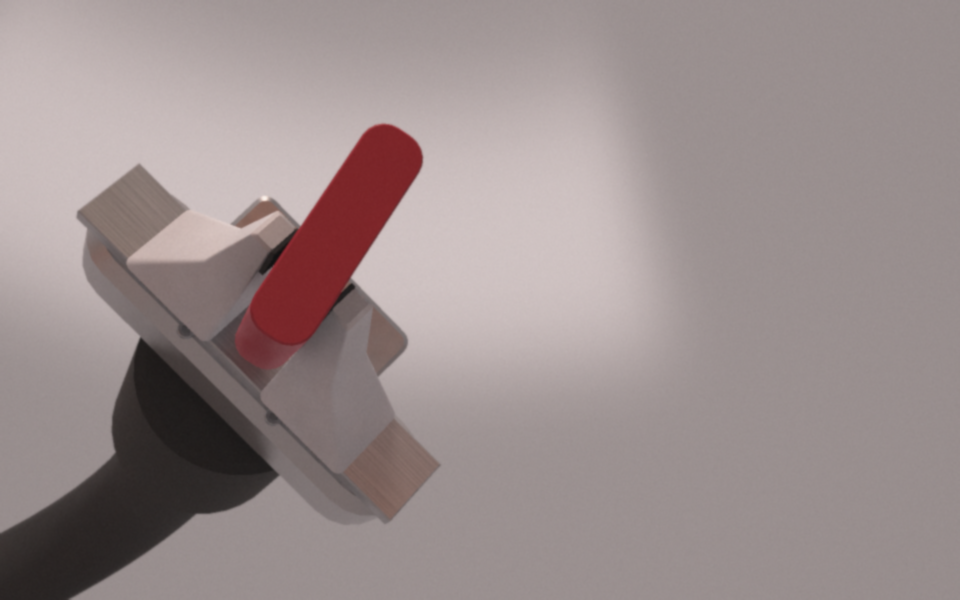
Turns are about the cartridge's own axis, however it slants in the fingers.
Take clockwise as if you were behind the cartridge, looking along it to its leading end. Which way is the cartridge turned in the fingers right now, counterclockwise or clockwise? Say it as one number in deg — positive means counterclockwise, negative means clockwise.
-13
